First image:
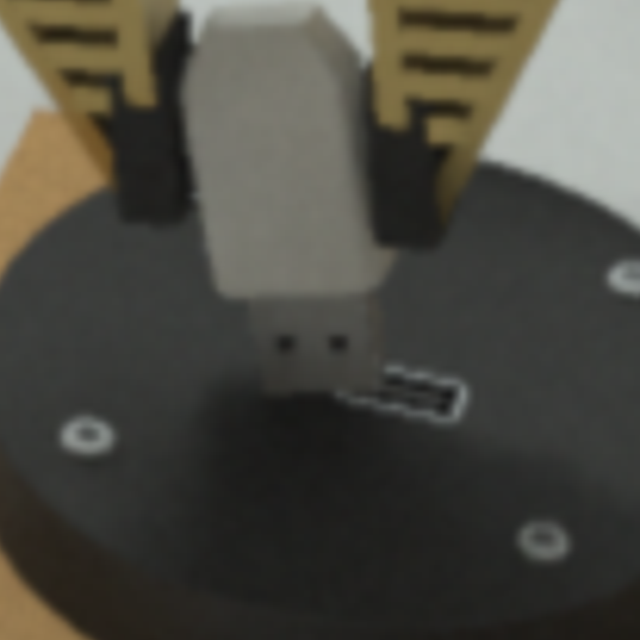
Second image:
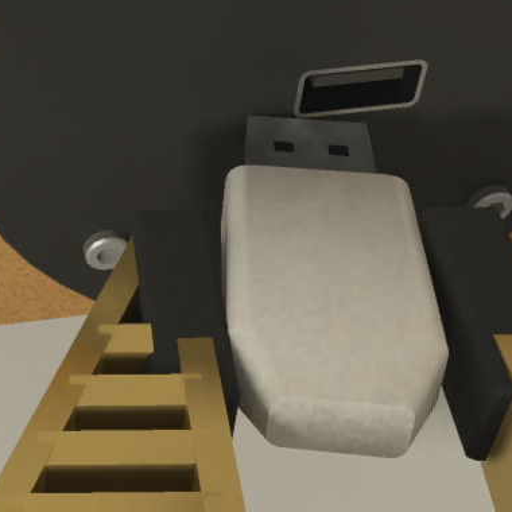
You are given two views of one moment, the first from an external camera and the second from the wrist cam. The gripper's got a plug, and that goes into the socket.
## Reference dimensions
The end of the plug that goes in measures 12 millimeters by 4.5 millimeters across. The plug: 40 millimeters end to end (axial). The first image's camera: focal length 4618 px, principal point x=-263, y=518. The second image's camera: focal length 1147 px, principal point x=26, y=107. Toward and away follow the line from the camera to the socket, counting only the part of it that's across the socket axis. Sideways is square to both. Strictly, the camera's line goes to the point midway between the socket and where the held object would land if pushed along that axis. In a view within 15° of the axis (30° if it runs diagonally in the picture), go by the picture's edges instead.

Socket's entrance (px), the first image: x=394, y=389
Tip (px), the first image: x=327, y=383
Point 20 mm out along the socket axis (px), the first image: x=415, y=228
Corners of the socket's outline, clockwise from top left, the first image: x=339, y=360, x=463, y=387, x=451, y=418, x=326, y=390
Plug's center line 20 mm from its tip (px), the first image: x=293, y=202
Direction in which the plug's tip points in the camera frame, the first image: [0.22, 0.86, 0.45]
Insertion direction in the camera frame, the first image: [0.00, 0.76, 0.65]
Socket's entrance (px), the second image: x=360, y=88
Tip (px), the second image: x=304, y=136
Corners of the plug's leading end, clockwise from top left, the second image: x=248, y=114, x=367, y=121, x=360, y=158, x=244, y=150
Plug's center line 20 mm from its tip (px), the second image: x=319, y=258
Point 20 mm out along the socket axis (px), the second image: x=442, y=224
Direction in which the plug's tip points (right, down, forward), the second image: [0.14, -0.52, 0.84]
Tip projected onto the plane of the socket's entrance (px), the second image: x=298, y=123
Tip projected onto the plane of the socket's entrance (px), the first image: x=325, y=399
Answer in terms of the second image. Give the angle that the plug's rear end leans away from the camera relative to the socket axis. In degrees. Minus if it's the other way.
-15
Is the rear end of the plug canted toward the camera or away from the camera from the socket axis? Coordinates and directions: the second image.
Toward
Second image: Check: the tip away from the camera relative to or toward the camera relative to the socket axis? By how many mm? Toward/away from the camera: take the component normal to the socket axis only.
Away, 0.3 mm
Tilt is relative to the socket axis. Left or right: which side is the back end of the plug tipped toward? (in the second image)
Left
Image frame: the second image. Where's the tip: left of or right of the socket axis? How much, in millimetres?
Left, 7.3 mm
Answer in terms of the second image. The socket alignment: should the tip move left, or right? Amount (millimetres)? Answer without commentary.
Right, 7.3 mm
